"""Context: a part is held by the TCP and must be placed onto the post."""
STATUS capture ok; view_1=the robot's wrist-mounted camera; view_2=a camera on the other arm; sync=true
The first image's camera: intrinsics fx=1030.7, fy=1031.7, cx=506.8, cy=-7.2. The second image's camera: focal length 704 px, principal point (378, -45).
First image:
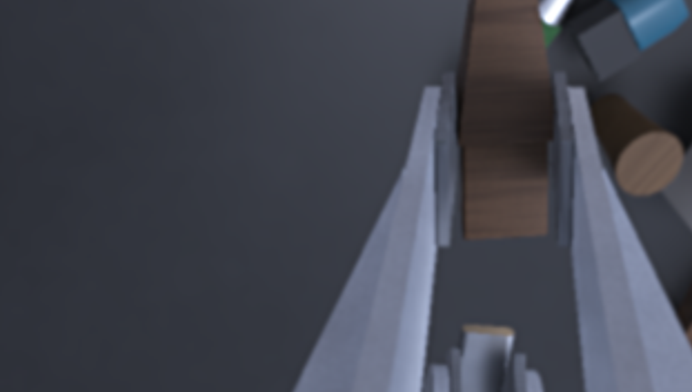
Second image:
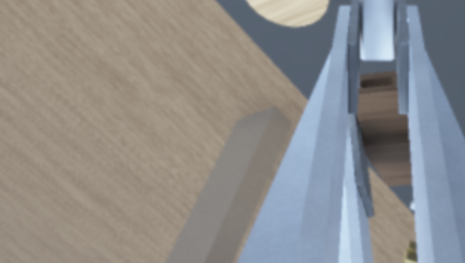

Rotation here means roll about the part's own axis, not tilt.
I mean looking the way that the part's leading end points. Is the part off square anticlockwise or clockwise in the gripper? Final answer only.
anticlockwise

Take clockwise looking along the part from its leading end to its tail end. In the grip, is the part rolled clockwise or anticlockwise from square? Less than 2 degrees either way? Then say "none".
clockwise

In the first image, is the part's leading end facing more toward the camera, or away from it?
away

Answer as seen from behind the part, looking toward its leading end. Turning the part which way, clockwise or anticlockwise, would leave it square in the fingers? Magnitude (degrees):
clockwise, 7 degrees

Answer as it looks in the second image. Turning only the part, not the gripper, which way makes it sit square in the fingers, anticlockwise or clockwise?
anticlockwise
